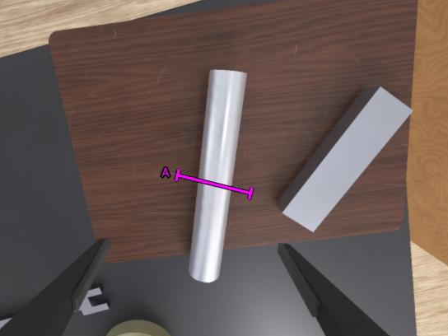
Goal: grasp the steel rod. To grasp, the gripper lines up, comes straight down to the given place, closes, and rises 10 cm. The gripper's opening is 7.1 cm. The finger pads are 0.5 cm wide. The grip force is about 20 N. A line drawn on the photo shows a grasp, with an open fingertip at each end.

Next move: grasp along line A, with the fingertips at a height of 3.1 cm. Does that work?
No.
